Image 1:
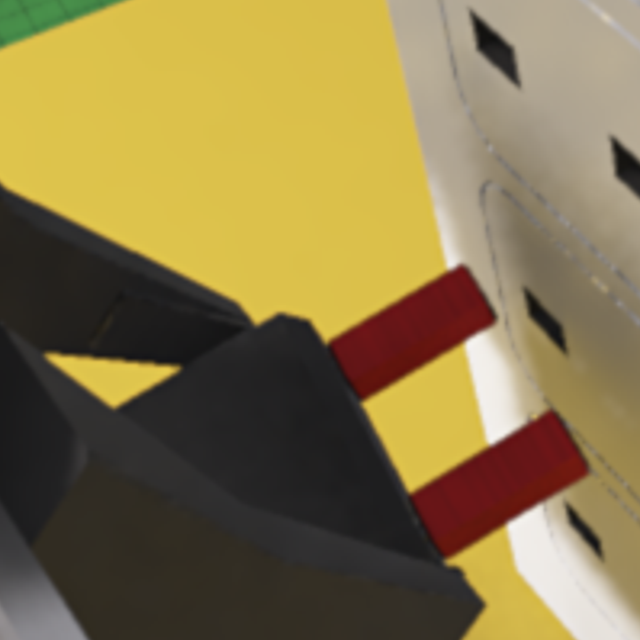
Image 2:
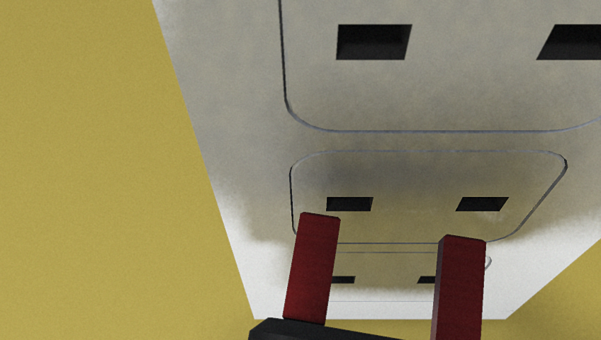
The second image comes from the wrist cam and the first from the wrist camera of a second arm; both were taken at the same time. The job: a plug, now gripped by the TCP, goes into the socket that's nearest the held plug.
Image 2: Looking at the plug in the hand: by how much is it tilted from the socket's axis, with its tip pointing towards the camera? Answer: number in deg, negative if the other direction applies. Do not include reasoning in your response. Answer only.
9
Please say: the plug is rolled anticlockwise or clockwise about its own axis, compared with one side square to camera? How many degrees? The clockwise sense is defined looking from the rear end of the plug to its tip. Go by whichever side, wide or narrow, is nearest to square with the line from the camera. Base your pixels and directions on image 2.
Clockwise, 6°
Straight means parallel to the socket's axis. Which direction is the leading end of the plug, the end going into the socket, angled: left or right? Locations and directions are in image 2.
right
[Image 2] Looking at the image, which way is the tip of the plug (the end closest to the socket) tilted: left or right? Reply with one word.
right
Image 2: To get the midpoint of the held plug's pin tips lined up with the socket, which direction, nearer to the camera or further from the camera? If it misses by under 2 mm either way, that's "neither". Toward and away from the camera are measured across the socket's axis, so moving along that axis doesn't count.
Further
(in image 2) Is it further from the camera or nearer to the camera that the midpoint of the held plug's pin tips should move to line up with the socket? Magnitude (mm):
Further, 4.2 mm
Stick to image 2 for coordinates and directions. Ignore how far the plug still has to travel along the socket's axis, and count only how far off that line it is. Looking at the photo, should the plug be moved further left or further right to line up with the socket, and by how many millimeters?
Further right, 4.2 mm
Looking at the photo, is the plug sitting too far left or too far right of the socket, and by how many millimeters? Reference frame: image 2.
Too far left, 4.2 mm
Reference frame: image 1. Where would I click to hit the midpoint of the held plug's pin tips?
(527, 362)
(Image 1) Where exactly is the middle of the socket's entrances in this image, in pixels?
(606, 383)
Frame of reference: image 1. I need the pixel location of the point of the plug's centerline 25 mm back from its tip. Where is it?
(306, 493)
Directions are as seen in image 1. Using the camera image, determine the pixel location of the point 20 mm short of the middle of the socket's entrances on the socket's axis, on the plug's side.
(438, 488)
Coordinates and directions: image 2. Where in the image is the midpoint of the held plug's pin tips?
(390, 227)
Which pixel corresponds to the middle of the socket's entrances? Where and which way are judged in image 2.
(415, 204)
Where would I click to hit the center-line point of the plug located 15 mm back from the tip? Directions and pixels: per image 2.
(379, 326)
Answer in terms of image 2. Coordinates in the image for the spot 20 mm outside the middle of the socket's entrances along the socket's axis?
(429, 325)
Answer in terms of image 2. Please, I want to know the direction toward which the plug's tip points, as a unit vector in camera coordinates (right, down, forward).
[0.16, -0.93, 0.32]
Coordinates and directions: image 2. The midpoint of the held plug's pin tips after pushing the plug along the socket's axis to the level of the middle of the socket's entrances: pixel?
(388, 194)
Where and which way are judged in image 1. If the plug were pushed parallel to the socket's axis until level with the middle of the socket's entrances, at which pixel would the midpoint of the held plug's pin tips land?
(574, 333)
